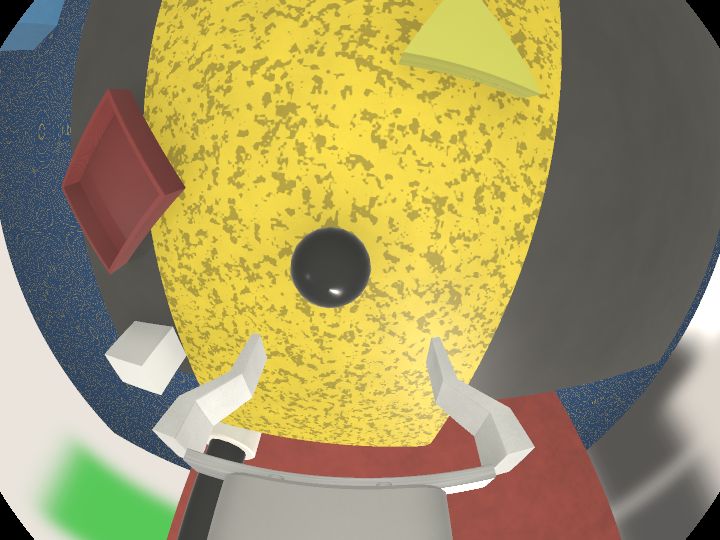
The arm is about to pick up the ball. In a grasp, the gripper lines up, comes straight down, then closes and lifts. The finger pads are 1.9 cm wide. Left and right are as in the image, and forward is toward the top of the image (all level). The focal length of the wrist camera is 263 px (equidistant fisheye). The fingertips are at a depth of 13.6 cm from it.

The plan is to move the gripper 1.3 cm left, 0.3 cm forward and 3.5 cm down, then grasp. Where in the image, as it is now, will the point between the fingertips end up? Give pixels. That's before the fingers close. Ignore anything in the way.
(327, 308)

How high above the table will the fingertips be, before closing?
3.1 cm

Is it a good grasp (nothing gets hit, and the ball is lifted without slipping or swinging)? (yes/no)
no
